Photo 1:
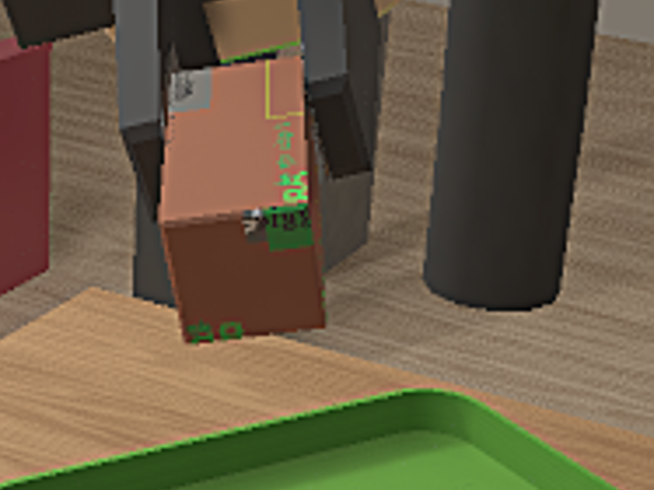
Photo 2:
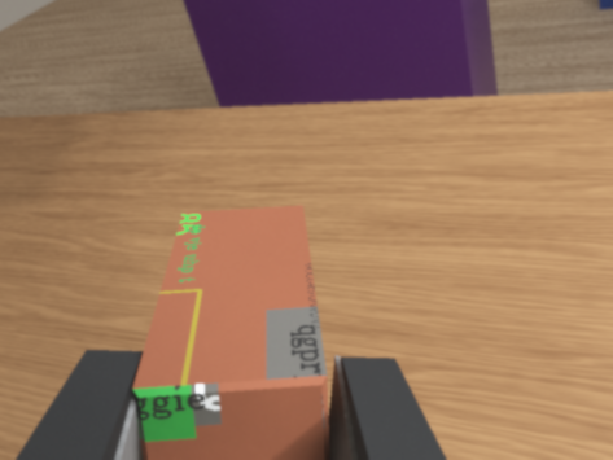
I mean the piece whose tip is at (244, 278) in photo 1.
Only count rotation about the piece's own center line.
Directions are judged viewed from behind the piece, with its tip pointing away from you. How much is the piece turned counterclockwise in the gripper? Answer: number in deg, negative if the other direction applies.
6

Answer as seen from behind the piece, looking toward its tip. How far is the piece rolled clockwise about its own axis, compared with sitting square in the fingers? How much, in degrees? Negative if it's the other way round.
-6

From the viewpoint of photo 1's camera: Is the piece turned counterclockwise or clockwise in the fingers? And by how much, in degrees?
clockwise, 6°
